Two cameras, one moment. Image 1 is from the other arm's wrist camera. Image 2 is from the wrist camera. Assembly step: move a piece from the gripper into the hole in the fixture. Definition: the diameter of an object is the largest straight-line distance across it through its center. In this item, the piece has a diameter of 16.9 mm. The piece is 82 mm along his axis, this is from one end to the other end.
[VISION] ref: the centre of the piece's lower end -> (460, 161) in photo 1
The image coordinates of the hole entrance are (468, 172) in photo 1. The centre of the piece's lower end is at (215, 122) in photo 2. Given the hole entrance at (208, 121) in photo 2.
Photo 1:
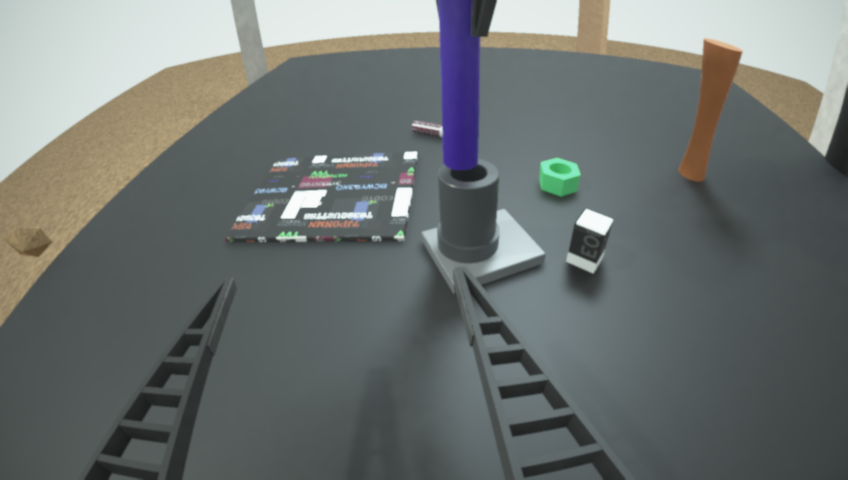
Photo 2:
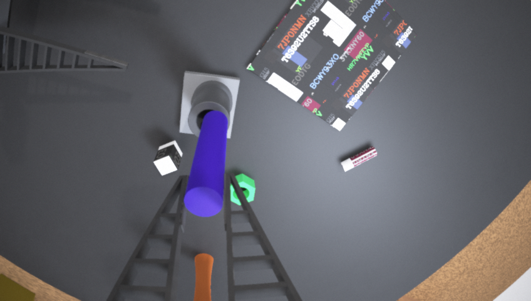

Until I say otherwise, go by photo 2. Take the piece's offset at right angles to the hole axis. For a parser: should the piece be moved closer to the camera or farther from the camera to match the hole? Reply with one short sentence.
It should be moved farther from the camera.
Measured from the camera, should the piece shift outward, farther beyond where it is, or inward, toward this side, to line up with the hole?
Outward
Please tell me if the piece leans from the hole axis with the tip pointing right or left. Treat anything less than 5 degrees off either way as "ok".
ok
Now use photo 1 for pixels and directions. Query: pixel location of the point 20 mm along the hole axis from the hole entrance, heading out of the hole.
(468, 134)
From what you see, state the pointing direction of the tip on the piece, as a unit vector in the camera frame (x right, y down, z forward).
[0.05, 0.76, 0.65]
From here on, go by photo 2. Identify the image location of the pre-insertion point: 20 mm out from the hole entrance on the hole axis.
(206, 134)
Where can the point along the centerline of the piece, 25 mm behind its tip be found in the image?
(212, 139)
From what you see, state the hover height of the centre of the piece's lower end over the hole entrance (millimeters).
4.2 mm
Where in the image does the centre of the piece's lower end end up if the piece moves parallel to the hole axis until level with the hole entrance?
(215, 119)
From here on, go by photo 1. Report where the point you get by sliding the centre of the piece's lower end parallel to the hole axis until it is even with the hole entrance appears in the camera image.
(460, 168)
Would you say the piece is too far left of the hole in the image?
Yes
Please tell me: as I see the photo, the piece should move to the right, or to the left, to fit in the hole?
To the right
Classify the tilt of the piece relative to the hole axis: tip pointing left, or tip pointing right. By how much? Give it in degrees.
Left, 1 degree
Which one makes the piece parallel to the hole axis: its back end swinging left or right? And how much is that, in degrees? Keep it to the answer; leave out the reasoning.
Left, 1 degree
